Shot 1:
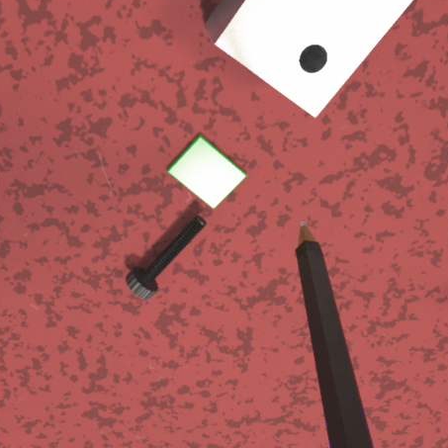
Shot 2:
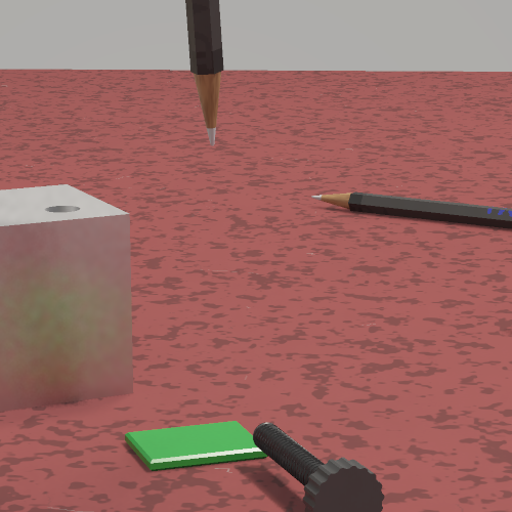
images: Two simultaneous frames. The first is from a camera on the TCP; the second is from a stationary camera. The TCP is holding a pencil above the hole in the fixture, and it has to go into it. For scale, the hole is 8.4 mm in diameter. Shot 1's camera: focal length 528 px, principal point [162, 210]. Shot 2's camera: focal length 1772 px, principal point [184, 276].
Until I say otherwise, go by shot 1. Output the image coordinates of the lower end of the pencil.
[302, 221]
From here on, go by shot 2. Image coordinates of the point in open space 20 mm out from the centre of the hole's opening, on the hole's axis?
[59, 125]
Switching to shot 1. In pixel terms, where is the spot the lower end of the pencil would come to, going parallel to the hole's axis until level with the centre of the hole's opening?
[288, 195]
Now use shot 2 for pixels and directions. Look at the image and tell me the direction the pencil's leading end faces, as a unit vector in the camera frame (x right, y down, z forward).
[0.07, 0.94, 0.34]
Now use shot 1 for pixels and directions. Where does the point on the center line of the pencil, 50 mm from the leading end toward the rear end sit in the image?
[326, 332]
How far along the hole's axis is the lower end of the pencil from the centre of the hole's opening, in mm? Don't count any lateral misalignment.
18.7 mm
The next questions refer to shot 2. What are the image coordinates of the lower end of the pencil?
[212, 145]
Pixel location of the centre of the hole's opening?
[62, 209]
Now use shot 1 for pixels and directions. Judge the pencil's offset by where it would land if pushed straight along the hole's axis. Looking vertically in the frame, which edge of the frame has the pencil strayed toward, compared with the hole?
The bottom edge
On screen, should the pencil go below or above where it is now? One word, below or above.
above
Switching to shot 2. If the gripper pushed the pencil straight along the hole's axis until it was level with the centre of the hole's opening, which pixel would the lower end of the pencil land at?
[213, 228]
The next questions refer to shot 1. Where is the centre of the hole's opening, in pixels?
[313, 58]
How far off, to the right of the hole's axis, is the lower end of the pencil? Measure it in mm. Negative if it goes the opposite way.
-2.6
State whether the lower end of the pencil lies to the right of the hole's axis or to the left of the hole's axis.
Left
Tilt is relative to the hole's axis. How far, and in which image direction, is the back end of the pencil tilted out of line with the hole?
8° to the left
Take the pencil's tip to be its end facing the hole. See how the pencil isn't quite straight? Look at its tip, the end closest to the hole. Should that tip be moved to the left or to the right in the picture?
Left
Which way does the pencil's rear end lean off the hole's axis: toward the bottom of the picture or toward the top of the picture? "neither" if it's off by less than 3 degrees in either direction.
neither
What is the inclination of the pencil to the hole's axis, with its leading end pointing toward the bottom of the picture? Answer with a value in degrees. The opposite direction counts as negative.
-1
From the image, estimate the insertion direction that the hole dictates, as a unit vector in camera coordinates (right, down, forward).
[0.00, -0.44, 0.90]
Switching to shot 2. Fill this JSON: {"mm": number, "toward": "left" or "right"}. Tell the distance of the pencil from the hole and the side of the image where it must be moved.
{"mm": 34.5, "toward": "left"}
